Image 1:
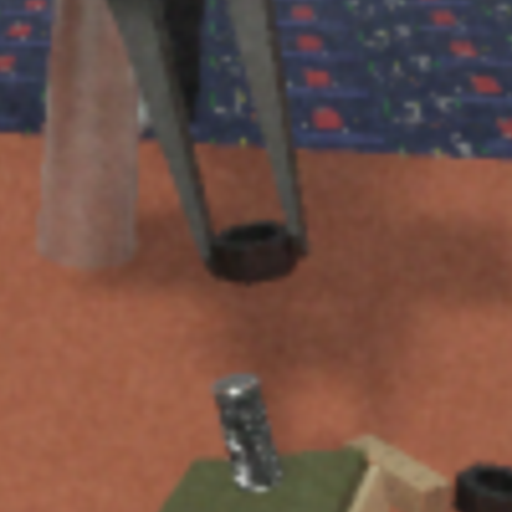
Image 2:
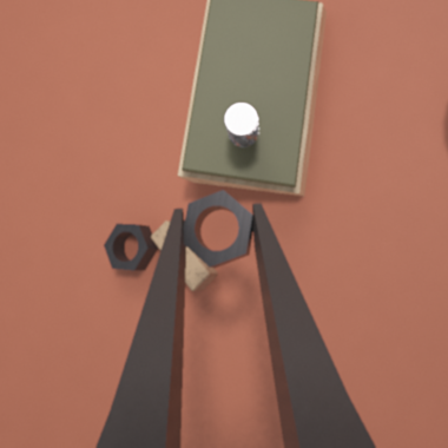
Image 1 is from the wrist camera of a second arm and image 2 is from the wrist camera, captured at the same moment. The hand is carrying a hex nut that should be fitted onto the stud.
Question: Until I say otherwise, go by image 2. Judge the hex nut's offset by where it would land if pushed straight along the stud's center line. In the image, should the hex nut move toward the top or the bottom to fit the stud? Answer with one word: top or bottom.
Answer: top
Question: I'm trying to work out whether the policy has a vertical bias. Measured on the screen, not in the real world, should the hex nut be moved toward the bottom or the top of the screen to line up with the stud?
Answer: Top
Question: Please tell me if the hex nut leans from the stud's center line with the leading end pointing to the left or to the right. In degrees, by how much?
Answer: 4.5 degrees right
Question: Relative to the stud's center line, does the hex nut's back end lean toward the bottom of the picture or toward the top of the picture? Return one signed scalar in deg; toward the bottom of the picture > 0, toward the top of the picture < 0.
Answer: -4.6
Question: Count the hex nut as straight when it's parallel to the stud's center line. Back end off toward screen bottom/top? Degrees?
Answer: Toward screen top, 4.6°
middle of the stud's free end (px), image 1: [234, 381]
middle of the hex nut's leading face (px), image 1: [258, 270]
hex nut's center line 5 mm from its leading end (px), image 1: [254, 249]
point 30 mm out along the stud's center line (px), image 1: [198, 243]
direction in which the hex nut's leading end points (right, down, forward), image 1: [0.23, 0.93, 0.27]
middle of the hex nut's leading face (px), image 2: [221, 231]
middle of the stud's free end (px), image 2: [241, 118]
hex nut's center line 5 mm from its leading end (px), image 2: [218, 229]
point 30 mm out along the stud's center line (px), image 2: [237, 92]
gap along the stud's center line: 13 mm
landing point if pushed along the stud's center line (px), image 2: [224, 231]
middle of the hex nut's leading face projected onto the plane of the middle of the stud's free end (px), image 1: [272, 326]
